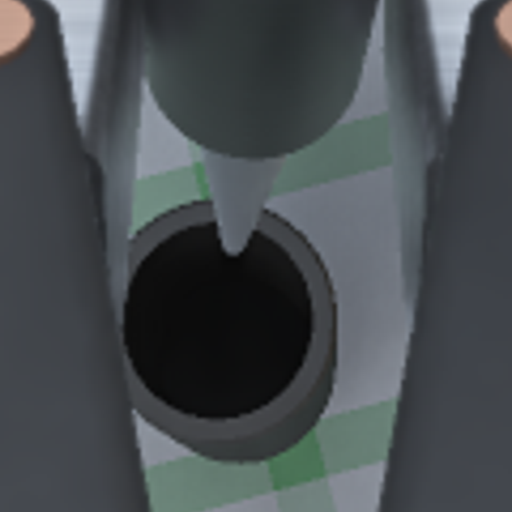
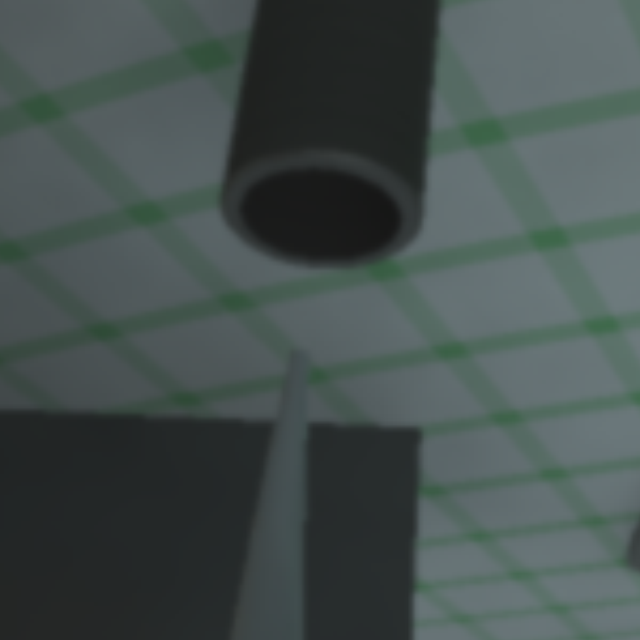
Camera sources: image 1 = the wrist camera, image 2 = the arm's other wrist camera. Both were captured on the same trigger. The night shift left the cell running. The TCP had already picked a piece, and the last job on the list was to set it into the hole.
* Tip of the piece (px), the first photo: (234, 243)
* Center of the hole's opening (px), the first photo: (217, 319)
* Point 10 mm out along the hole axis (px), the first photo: (210, 305)
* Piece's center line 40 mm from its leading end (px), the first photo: (253, 45)
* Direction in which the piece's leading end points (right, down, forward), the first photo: [-0.04, 0.48, 0.88]
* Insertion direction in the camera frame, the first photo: [0.03, 0.35, 0.93]
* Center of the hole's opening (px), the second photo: (320, 216)
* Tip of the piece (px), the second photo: (300, 352)
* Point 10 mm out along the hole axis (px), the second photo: (309, 315)
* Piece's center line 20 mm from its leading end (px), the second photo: (273, 582)
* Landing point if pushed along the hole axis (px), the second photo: (312, 243)
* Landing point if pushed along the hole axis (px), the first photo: (240, 262)

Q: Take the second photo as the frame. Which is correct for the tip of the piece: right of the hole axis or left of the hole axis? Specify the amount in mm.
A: Left, 0.5 mm

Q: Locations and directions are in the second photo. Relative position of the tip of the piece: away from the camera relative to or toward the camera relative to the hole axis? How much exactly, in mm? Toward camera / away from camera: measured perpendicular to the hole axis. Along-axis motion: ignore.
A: Away, 4.5 mm

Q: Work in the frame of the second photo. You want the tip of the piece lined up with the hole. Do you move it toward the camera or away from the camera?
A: Toward

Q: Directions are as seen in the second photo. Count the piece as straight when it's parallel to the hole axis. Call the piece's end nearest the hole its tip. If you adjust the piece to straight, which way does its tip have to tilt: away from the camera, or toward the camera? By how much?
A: Away from the camera, 9 degrees

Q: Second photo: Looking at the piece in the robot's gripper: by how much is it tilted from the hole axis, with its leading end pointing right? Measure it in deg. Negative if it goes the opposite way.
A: 2

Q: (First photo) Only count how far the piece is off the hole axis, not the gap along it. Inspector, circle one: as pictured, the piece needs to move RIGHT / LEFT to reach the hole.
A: Left

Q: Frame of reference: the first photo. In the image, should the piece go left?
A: Yes
